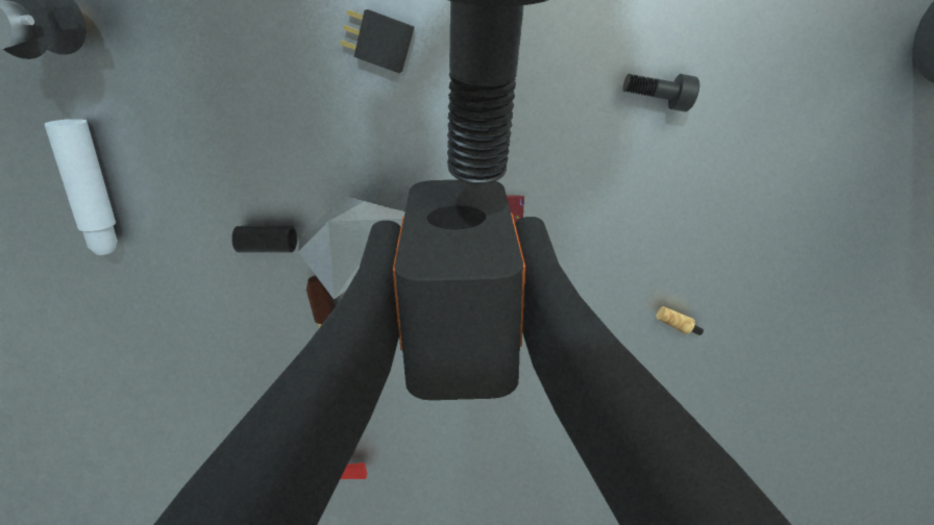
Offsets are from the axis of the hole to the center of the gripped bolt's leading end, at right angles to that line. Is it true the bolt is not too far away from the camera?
Yes

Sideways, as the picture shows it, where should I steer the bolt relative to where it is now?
Further left

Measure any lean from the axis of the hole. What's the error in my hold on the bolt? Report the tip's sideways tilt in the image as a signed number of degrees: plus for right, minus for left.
-3°

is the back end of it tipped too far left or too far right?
right

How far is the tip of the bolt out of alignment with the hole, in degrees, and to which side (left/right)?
3 degrees, left

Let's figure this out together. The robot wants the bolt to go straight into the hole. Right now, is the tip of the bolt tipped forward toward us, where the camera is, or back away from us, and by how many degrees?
Back away from us, 14 degrees.
